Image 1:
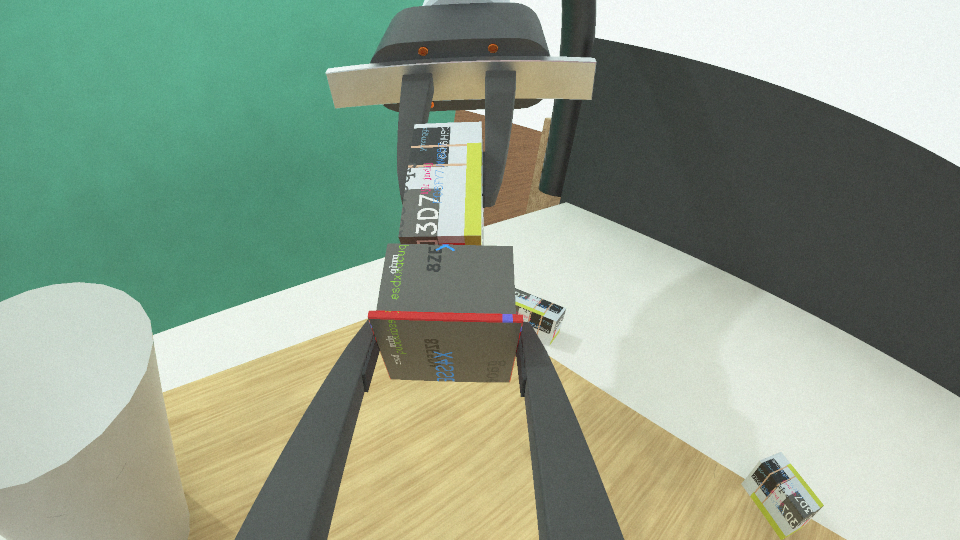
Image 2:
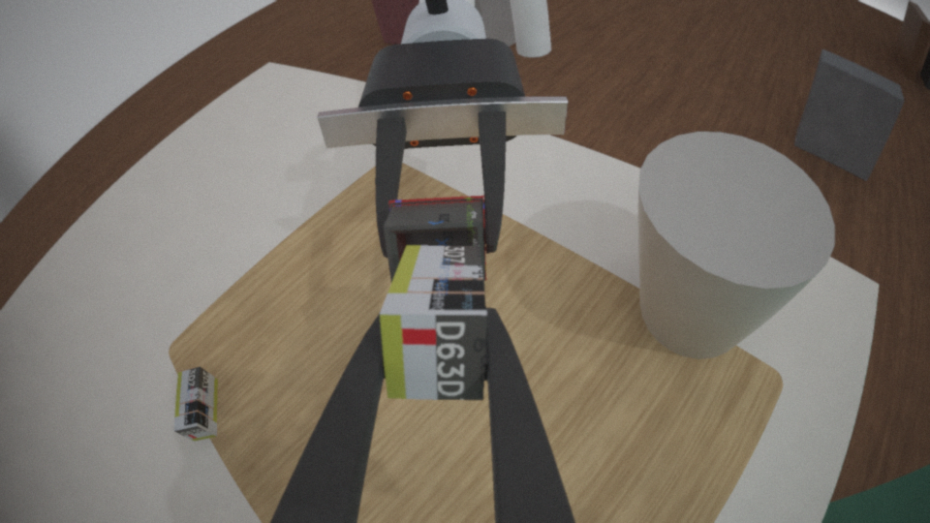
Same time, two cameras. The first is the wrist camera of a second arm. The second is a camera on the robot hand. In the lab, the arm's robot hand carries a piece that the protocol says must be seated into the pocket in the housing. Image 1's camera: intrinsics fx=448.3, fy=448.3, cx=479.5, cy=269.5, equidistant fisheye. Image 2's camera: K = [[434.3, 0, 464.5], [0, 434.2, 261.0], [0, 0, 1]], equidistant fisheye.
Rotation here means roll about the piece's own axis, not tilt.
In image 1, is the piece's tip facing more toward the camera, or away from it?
toward
